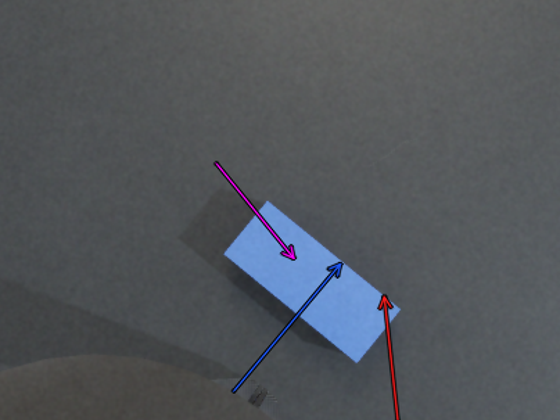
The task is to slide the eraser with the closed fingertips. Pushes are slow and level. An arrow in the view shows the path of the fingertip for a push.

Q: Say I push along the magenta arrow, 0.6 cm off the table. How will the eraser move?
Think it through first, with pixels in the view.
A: The push goes from (216, 163) to (293, 258).
In the view, it goes mostly down.
The center of mass is at (312, 281).
The push's line passes through the center of mass.
Pushing down, through the center of mass, slides it with almost no turn.
Answer: It slides along with almost no turn.
